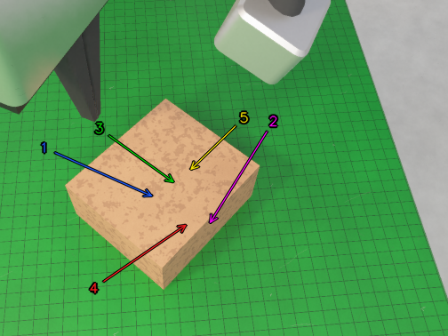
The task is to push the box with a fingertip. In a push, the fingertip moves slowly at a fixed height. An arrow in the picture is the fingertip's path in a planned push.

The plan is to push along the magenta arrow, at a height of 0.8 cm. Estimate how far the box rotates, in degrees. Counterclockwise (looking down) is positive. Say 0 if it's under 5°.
-32

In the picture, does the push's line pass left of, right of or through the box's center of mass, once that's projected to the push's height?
Right of it

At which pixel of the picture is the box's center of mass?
(164, 190)

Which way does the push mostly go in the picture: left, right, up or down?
down
